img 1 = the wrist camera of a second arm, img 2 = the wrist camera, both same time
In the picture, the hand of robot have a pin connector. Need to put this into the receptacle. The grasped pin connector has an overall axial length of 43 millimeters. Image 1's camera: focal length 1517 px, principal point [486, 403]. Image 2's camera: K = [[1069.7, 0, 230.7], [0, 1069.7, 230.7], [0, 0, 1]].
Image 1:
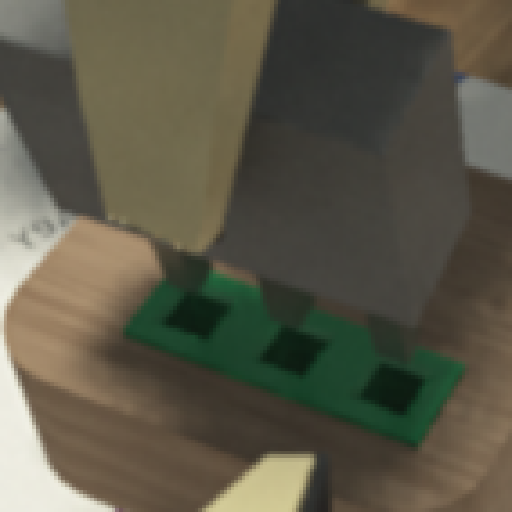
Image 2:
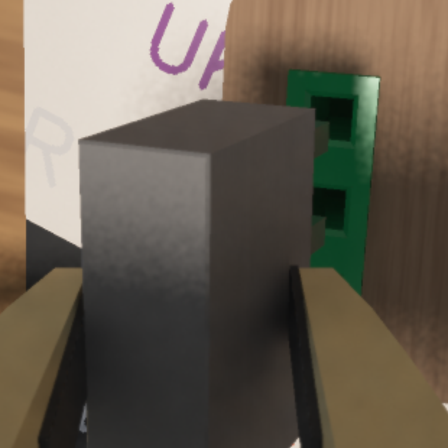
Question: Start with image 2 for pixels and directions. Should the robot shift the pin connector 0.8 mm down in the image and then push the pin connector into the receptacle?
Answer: Not yet. That move goes the wrong way. Tilt the pin connector's back end 11° right, pivoting on its leading end. Roll it 2° clockwise, as seen from its back end. Move the pin connector 0.8 mm up in the image. Then slide it straight in.

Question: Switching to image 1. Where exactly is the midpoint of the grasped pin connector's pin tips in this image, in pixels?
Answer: [292, 310]

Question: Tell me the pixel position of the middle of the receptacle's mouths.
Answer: [292, 346]

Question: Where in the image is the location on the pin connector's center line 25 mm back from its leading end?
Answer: [246, 164]

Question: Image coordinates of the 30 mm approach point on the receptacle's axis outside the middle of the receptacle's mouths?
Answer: [265, 137]

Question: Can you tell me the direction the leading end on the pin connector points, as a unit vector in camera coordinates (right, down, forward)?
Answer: [0.05, 0.47, 0.88]

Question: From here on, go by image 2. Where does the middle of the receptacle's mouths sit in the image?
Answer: [323, 209]

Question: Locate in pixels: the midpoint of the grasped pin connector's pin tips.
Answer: [311, 229]

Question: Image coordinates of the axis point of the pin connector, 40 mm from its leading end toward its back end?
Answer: [159, 336]

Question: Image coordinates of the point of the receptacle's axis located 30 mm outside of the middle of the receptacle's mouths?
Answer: [275, 281]

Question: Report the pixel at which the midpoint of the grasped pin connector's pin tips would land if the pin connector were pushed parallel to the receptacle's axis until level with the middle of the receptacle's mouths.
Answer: [320, 215]

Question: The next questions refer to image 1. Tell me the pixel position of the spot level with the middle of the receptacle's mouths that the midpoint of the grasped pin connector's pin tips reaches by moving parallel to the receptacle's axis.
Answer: [298, 350]
